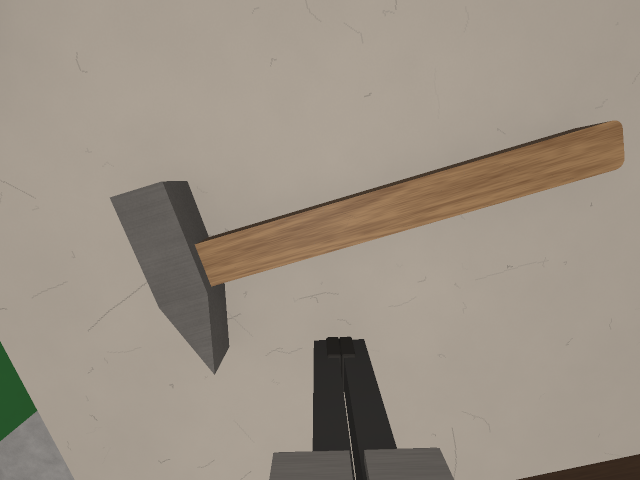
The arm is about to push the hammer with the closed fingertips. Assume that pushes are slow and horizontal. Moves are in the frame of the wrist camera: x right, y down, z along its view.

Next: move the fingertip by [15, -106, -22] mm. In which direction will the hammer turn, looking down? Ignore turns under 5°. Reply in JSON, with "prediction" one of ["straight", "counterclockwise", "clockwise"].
{"prediction": "counterclockwise"}

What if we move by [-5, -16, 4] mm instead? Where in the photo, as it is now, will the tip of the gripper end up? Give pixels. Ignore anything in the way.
[328, 320]
